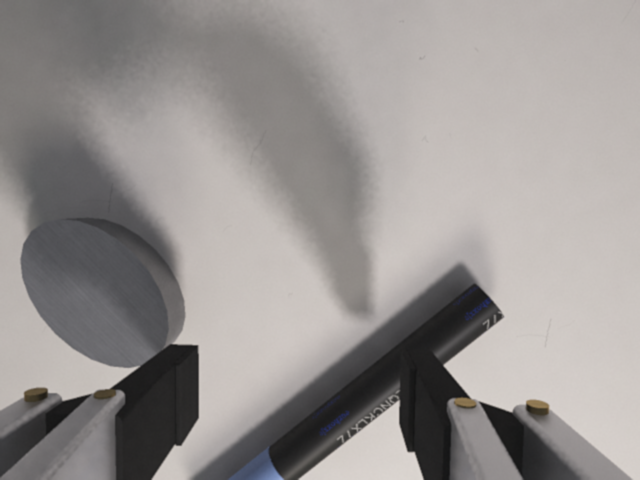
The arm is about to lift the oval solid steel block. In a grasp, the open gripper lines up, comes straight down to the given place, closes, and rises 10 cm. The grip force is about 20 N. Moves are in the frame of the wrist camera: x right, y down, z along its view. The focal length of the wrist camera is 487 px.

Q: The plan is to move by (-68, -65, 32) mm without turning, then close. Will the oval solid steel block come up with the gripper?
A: No.
